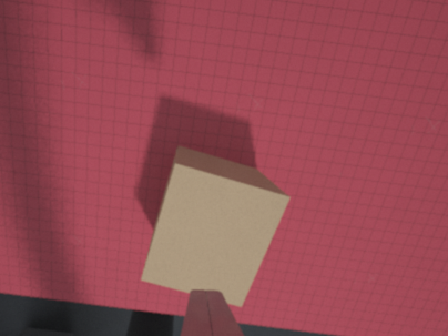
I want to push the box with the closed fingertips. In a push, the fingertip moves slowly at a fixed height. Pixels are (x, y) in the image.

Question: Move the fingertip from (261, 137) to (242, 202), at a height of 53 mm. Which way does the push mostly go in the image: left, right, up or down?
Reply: down

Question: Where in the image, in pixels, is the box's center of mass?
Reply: (206, 217)

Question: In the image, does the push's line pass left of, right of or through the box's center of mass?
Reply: Right of it

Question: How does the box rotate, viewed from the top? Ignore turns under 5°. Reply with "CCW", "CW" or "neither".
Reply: CW
